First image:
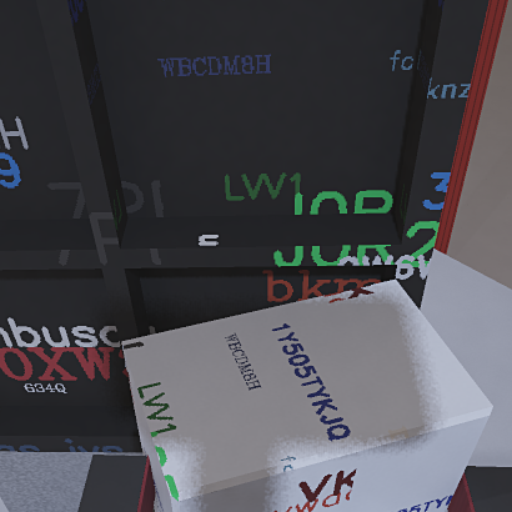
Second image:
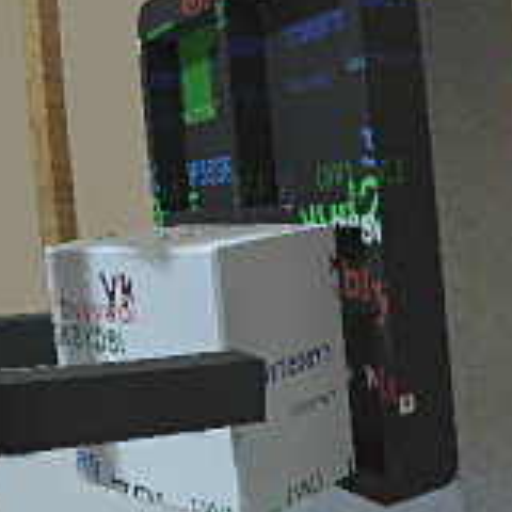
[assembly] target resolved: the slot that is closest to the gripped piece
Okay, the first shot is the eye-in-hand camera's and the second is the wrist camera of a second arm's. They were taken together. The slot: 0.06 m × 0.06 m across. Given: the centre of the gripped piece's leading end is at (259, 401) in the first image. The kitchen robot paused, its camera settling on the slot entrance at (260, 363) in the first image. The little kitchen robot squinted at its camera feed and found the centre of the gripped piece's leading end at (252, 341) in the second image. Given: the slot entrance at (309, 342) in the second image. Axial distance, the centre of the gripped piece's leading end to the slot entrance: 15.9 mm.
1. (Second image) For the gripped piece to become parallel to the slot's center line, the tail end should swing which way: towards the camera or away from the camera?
Away

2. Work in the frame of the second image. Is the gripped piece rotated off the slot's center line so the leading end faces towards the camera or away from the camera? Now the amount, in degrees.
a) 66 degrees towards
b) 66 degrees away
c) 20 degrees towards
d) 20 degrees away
d

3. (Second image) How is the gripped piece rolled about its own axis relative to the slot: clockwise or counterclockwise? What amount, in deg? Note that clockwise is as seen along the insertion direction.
2 degrees clockwise

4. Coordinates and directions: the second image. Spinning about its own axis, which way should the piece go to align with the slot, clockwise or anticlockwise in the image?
It should go anticlockwise.

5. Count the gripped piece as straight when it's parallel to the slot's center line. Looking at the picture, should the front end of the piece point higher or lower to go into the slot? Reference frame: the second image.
lower

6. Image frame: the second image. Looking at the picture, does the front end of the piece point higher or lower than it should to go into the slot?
higher
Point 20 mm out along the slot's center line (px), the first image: (259, 423)
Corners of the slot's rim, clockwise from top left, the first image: (124, 268), (397, 264), (366, 437), (159, 436)
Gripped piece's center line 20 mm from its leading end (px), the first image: (290, 467)
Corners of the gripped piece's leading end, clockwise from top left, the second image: (164, 229), (333, 227), (353, 464), (188, 433)
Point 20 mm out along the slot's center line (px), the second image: (239, 357)
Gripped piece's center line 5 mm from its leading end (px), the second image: (239, 346)
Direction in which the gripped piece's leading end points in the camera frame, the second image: [0.56, -0.18, 0.81]
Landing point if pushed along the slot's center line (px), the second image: (307, 330)
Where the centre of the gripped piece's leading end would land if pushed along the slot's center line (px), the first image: (260, 354)

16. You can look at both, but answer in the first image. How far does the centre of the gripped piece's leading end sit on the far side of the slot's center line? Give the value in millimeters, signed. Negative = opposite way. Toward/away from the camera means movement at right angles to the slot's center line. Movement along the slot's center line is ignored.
-3

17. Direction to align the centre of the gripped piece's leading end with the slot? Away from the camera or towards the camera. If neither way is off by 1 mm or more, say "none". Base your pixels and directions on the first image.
Away

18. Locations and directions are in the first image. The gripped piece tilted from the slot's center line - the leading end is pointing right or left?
Left

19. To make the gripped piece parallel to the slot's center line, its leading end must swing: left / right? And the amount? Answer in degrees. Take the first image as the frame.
21 degrees right
